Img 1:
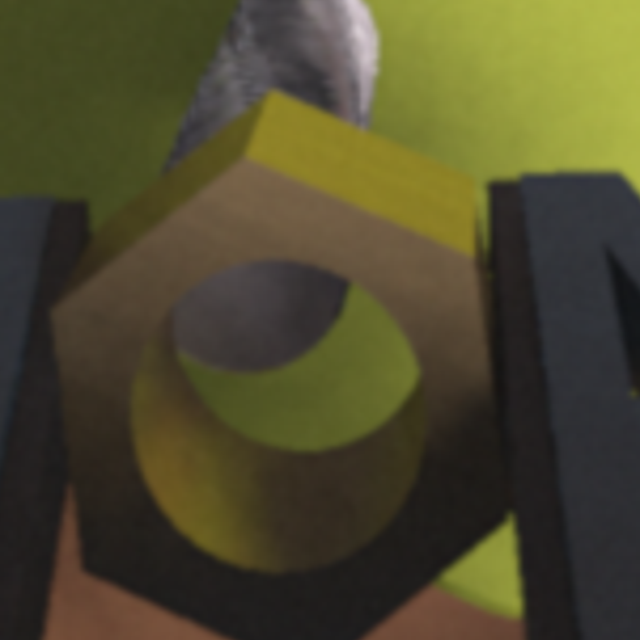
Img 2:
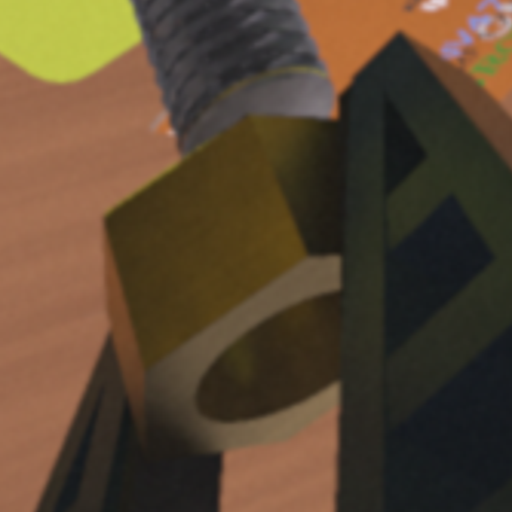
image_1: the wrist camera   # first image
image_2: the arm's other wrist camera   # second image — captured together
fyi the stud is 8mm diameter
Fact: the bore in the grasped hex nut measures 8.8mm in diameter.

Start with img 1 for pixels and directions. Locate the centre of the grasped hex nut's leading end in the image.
[301, 312]
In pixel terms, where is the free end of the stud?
[243, 262]
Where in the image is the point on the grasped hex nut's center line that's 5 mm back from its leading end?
[284, 384]
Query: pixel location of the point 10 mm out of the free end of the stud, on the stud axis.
[208, 394]
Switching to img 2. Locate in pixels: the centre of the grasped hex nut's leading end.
[241, 208]
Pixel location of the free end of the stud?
[262, 129]
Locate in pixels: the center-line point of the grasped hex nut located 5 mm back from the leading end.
[280, 314]
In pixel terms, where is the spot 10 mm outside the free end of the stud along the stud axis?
[345, 342]
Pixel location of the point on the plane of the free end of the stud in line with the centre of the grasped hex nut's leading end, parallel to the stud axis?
[223, 158]
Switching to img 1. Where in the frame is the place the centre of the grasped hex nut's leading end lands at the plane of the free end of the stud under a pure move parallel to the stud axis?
[306, 281]
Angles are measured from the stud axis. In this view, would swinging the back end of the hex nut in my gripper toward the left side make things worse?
Yes
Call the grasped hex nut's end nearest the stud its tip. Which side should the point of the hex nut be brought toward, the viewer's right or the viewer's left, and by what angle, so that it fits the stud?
The viewer's left, 2°
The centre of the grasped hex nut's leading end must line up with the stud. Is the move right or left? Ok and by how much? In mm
2 mm left
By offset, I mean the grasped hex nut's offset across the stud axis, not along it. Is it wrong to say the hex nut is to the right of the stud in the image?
No
